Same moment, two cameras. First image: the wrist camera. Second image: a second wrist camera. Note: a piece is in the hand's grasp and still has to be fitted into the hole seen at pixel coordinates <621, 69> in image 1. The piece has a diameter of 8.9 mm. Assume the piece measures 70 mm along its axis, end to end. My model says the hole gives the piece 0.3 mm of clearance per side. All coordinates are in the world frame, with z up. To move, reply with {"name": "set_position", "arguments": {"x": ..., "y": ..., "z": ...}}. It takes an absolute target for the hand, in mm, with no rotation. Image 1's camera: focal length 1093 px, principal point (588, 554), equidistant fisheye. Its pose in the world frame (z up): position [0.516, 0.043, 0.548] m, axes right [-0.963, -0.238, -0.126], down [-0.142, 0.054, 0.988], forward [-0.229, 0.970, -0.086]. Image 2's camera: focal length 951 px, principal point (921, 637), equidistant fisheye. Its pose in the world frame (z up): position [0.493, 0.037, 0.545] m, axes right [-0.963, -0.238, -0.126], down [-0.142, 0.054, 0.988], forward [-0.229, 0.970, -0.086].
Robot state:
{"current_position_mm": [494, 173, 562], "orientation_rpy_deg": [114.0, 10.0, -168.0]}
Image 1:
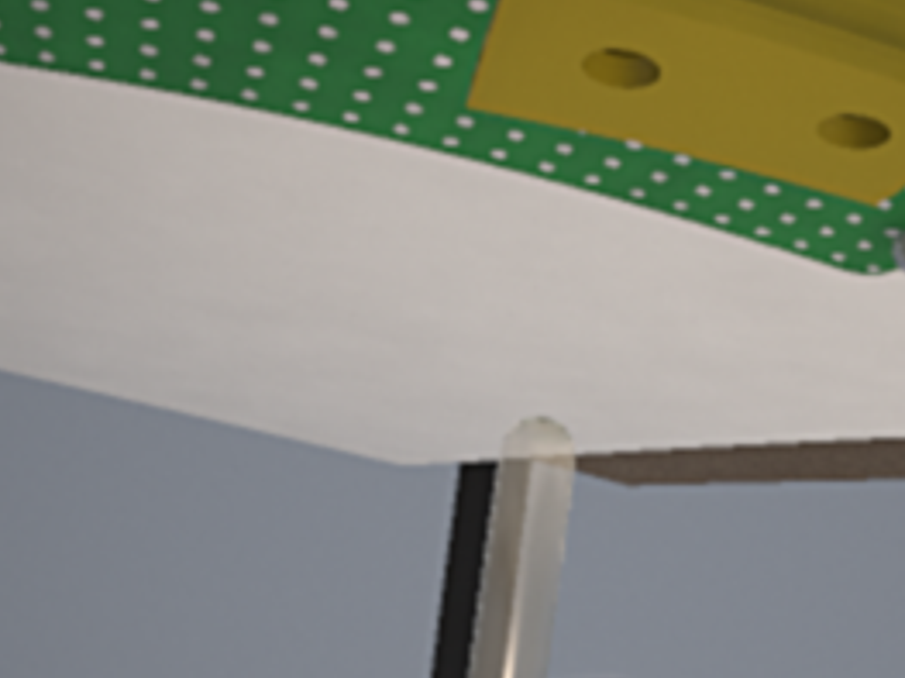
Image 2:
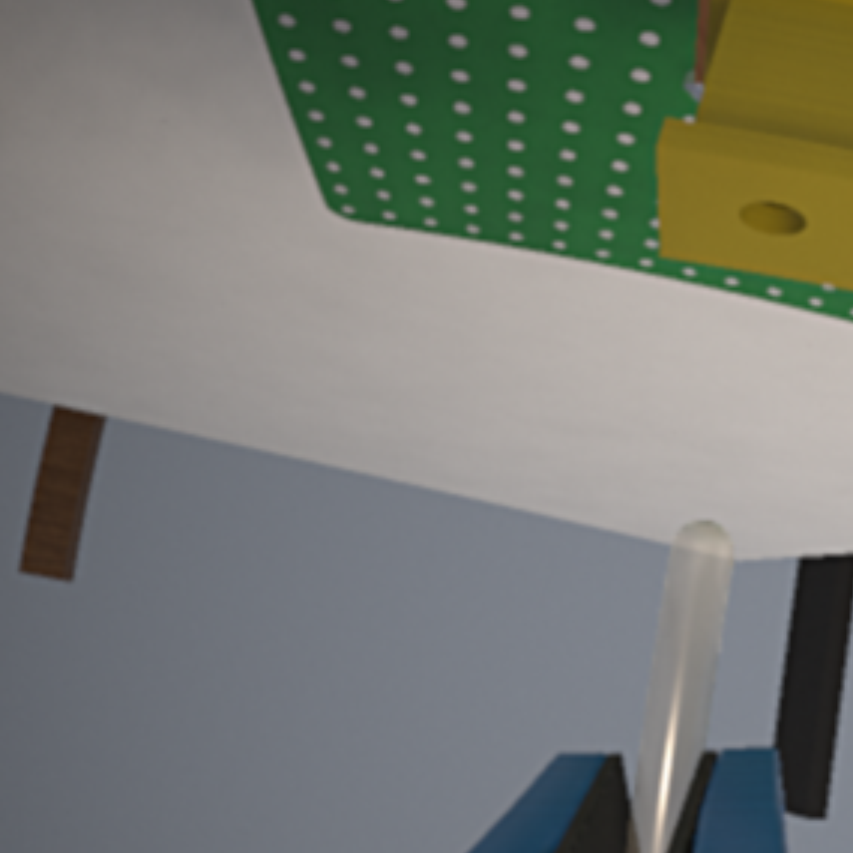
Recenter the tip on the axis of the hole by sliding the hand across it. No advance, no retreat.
{"name": "set_position", "arguments": {"x": 493, "y": 160, "z": 562}}
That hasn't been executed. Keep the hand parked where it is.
{"name": "set_position", "arguments": {"x": 494, "y": 173, "z": 562}}
